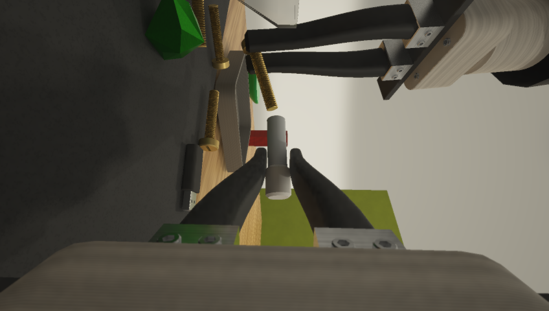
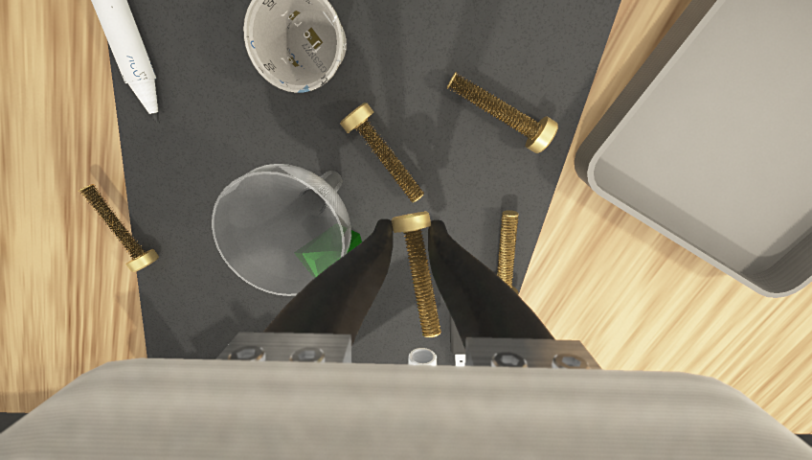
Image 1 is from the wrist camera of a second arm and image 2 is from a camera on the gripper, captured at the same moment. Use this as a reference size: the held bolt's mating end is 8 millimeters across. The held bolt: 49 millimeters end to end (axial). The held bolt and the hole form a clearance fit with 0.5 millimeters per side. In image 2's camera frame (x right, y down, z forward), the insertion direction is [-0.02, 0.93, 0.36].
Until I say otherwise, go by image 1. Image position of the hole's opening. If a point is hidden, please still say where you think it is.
(276,119)
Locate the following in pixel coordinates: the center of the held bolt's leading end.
(272,109)
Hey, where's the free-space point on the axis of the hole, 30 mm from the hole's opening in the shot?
(274,79)
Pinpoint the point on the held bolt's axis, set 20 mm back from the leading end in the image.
(263,80)
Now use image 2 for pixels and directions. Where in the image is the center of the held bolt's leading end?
(431,334)
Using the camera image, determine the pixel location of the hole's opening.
(422,356)
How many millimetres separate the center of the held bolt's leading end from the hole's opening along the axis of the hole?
9.6 mm
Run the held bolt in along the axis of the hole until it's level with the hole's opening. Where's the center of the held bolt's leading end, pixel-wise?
(431,353)
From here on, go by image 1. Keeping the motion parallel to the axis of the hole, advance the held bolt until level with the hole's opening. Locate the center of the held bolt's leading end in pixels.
(272,122)
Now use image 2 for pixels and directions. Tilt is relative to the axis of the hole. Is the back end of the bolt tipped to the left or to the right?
left
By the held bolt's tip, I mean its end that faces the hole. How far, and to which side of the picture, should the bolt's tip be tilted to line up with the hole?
13° to the left
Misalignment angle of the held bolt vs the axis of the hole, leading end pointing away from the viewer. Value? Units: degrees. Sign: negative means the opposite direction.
-16
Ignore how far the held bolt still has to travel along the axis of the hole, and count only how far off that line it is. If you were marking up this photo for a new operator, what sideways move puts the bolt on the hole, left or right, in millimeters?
Left, 3.5 mm
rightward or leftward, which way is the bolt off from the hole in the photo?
rightward
